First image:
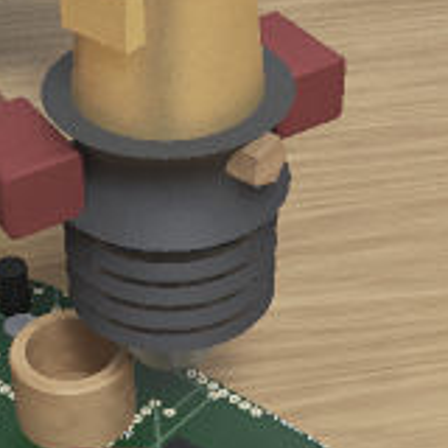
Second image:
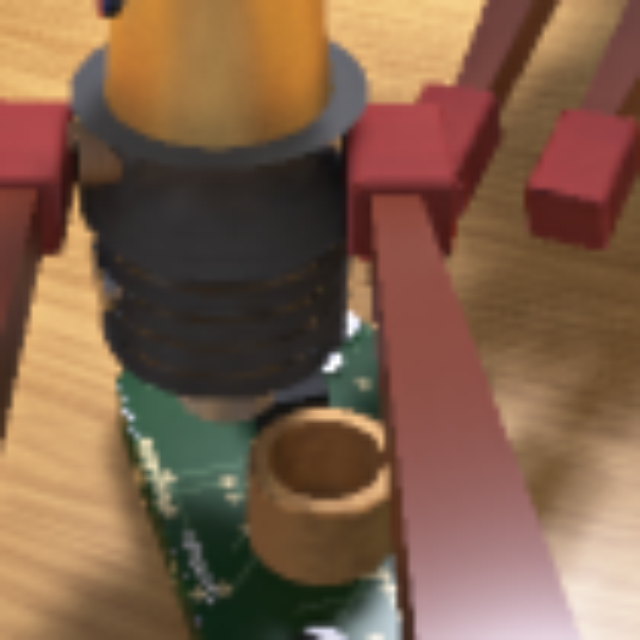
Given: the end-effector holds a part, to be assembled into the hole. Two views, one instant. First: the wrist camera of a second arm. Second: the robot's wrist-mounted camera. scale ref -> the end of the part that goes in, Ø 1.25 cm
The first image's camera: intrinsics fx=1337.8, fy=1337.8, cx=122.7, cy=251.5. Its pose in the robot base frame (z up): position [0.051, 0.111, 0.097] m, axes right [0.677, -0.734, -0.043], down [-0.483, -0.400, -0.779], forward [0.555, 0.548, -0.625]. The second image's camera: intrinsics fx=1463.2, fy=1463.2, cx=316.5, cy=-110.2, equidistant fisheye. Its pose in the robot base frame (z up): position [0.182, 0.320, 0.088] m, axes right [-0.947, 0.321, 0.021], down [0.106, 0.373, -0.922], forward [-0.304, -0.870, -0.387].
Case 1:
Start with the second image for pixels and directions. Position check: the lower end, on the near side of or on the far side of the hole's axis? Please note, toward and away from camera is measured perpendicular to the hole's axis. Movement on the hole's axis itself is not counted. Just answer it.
Far side
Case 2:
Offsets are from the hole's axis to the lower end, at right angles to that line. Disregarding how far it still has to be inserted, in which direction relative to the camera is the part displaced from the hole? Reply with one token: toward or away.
away
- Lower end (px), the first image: (172, 343)
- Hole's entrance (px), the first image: (70, 348)
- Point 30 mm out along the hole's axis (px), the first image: (54, 170)
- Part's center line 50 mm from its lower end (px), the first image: (166, 11)
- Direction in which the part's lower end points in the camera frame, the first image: [0.04, 0.78, 0.62]
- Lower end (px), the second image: (226, 389)
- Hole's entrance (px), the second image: (326, 458)
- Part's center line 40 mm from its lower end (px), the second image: (219, 88)
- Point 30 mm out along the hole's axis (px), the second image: (333, 242)
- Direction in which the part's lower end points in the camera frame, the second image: [-0.01, 0.92, 0.39]
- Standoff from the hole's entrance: 0.002 m
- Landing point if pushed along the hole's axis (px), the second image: (227, 404)
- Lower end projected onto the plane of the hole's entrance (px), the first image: (172, 355)
